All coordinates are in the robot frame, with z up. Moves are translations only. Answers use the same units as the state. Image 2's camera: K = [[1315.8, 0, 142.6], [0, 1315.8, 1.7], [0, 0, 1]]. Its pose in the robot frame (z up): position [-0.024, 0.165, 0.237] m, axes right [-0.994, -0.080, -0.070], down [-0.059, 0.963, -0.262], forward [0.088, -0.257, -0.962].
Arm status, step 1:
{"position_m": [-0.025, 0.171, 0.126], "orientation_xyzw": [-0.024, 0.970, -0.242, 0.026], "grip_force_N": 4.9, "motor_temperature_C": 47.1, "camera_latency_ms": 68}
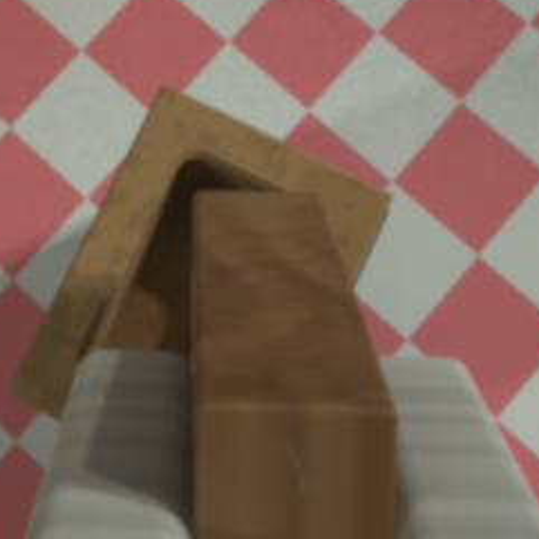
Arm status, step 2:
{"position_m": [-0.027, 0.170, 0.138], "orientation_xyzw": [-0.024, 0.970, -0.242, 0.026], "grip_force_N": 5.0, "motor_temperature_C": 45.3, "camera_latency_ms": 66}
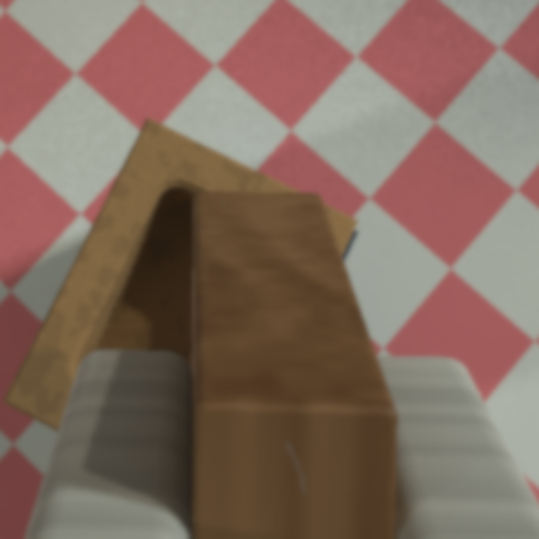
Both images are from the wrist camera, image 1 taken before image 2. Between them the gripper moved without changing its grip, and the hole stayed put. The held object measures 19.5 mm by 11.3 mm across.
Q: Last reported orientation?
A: [-0.024, 0.970, -0.242, 0.026]

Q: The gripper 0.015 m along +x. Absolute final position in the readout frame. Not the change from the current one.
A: [-0.012, 0.170, 0.138]

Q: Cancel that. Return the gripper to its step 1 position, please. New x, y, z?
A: [-0.025, 0.171, 0.126]
